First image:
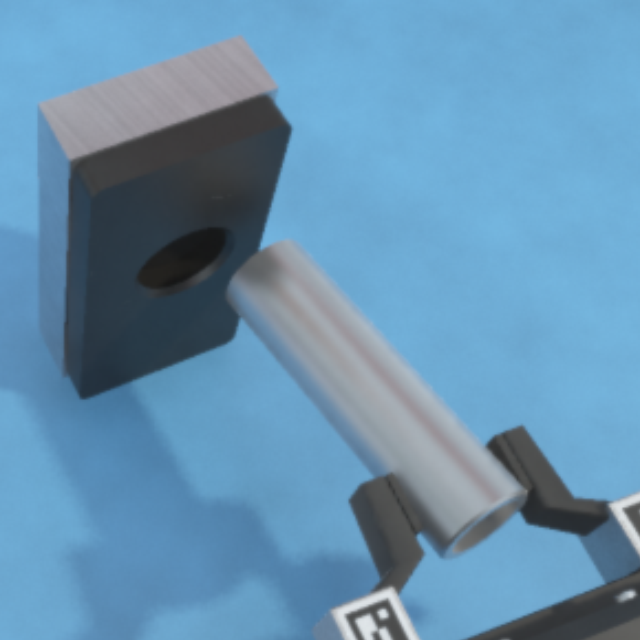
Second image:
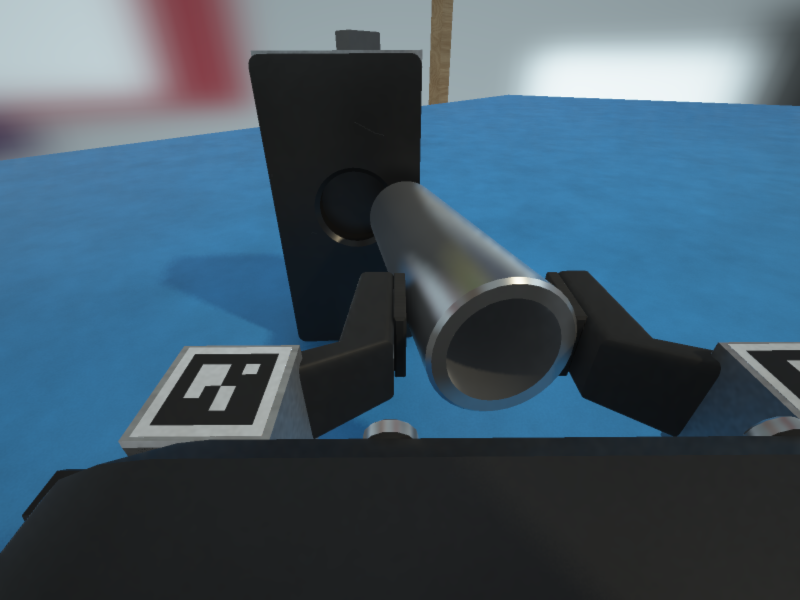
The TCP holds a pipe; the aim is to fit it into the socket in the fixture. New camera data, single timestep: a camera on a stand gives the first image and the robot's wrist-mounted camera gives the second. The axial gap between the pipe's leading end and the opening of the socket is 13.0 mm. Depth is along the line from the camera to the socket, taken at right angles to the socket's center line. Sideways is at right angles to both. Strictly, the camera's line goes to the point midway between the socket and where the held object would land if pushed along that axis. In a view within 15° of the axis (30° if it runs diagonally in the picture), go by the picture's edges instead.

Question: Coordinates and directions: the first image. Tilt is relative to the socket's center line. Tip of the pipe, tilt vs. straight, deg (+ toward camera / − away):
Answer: -3°

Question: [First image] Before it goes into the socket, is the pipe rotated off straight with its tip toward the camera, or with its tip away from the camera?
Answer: It's rotated with its tip away from the camera.

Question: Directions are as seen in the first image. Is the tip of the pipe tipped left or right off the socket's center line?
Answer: Left

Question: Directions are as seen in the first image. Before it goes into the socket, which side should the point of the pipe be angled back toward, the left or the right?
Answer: It should be angled back toward the right.

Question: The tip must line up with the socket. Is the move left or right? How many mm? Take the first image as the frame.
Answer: Left, 18.7 mm

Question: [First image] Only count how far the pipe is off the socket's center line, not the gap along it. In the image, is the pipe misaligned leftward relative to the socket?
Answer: No
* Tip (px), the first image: (264, 273)
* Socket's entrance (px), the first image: (185, 263)
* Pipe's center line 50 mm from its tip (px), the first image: (371, 396)
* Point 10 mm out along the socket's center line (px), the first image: (200, 289)
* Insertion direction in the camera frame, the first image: [-0.39, -0.76, 0.51]
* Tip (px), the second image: (404, 217)
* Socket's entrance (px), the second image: (355, 209)
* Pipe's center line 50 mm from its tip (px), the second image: (437, 261)
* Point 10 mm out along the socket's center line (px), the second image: (354, 217)
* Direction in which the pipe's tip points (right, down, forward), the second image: [-0.17, -0.44, 0.88]
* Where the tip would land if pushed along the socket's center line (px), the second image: (402, 207)
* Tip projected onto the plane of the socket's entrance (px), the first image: (243, 240)

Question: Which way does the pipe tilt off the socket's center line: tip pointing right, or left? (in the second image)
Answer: Left
